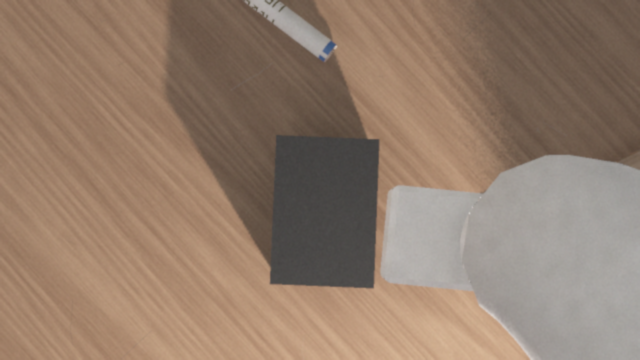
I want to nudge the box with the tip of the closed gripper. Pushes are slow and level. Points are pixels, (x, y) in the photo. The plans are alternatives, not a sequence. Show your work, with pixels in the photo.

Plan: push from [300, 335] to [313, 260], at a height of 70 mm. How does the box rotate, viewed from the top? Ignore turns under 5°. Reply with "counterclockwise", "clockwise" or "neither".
Center of mass: [324, 212]
Looking along the push, its line passes 1 mm left of the center of mass.
That leaves almost no lever to turn it.
Answer: neither

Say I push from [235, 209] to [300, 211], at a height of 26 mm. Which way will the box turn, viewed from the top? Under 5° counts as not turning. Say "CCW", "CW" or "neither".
Center of mass: [324, 212]
Looking along the push, its line passes 1 mm left of the center of mass.
That leaves almost no lever to turn it.
Answer: neither

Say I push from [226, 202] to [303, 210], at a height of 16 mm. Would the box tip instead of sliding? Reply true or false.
Center of mass: [324, 212]
The push is 16 mm up, and the edge of the base is 34 mm past the center of mass.
Tipping takes table friction over about 2.1, and most tables have less.
Answer: false
